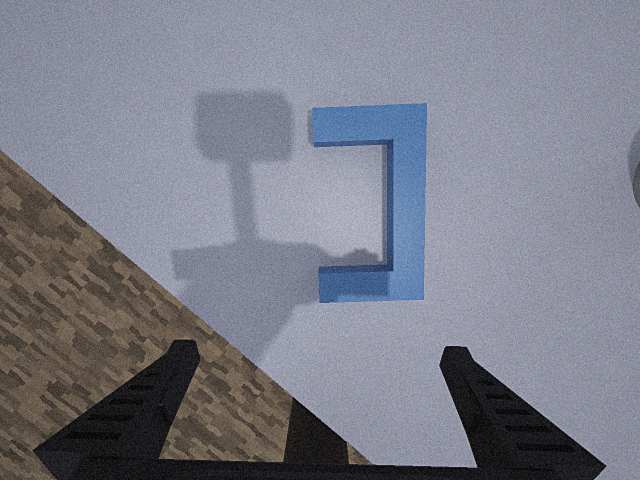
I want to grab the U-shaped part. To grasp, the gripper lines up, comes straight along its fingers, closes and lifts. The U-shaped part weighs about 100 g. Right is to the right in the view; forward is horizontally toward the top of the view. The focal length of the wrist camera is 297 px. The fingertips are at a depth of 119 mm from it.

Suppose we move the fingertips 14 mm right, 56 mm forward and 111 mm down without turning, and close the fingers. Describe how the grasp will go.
A finger hits the U-shaped part on the way in.

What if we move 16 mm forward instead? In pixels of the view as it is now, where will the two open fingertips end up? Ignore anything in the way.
(196, 311) and (443, 317)

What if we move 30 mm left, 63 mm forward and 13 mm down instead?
(128, 191) and (364, 196)
